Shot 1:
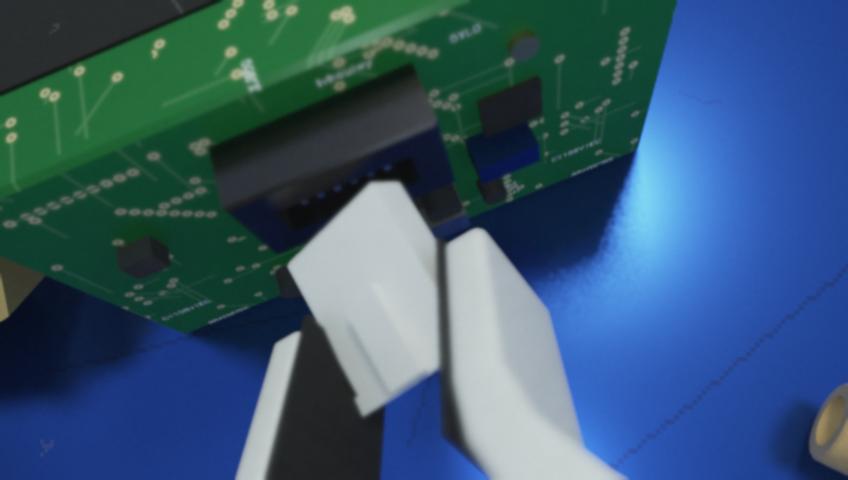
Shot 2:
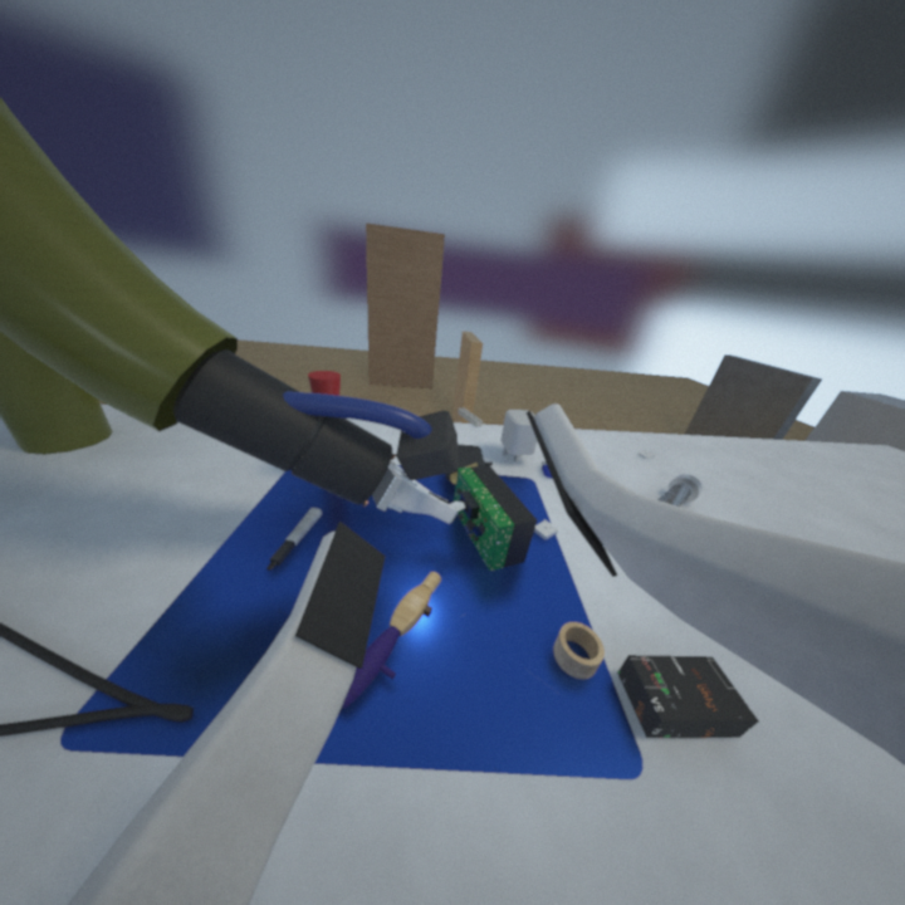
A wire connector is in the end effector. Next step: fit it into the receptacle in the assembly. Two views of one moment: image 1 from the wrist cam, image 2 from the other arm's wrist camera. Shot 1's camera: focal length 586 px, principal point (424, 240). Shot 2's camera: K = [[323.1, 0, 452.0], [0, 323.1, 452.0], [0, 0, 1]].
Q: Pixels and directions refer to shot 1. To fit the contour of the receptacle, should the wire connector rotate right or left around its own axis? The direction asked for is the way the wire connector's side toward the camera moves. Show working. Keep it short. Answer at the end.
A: Across its leading end, its midline runs from (300, 261) to (384, 180)
Matched to the receptacle, that would run from (279, 260) to (400, 186)
So it's rolled about 32° left
Final answer: right
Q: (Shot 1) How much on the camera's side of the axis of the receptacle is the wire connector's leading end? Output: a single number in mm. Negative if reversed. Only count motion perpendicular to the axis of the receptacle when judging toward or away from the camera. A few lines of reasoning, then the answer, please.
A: Shot 1: leading end at (340, 223), receptacle at (349, 196)
Shot 2: leading end at (460, 504), receptacle at (464, 505)
Let g be the gap along the axis, d the offset away from shot 1's camera, and s the offset to the right in shot 1
s ≈ -1.8 mm
In shot 1 it looks 2.4 mm out along the axis: 0.85 g + 0.52 d + 0.01 s = 2.4
In shot 2 it looks -1.7 mm across the axis (down is positive): 0.63 d + 0.77 s = -1.7
Solving: g = 3.1 mm, d = -0.5 mm
Final answer: 0.5
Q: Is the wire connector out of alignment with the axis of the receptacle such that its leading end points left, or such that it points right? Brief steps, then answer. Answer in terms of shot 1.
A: Leading end at (340, 223)
10 mm back along its center line: (387, 303)
If it were straight, that would be at (367, 307)
The difference has a component of 20.1 px right
At about 10.0 px/mm, that's 20.1 / 10.0 = 2.0 mm
Its tail end leans asin(2.0 / 10) = 12° that way, so its leading end points left
Final answer: left
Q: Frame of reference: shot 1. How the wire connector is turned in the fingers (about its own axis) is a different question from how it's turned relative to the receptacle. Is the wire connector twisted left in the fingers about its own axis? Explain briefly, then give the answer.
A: Across its leading end, its midline runs from (300, 261) to (384, 180)
Square in the fingers, that would run from (291, 262) to (393, 181)
So it's rolled about 12° left
Final answer: yes
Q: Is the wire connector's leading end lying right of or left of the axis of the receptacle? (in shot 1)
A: left
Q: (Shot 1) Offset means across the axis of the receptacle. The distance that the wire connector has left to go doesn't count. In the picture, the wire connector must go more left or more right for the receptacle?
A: More right
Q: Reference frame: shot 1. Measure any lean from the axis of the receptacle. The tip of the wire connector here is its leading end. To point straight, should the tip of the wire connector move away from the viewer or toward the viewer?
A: away
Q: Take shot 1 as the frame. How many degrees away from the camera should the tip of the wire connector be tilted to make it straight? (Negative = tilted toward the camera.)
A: 10°
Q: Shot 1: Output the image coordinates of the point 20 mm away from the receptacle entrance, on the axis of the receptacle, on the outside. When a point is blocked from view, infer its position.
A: (407, 367)
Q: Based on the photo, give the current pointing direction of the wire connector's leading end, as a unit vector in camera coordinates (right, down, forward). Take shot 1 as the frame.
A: [-0.51, -0.83, 0.24]
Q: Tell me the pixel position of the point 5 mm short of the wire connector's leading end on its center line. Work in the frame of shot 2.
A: (455, 506)
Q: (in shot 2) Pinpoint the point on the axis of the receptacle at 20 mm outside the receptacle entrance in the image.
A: (442, 509)
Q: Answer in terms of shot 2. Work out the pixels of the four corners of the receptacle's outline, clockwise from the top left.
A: (461, 497), (468, 509), (467, 513), (460, 502)
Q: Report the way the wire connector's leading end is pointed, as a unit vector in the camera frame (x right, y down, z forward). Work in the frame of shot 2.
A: [0.86, -0.34, 0.39]
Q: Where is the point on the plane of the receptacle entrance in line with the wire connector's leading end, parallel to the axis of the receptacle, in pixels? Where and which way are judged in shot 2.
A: (464, 503)
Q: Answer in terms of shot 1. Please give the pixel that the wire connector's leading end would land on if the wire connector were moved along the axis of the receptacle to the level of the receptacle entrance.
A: (332, 199)
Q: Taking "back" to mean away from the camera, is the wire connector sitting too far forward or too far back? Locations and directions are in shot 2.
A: too far back
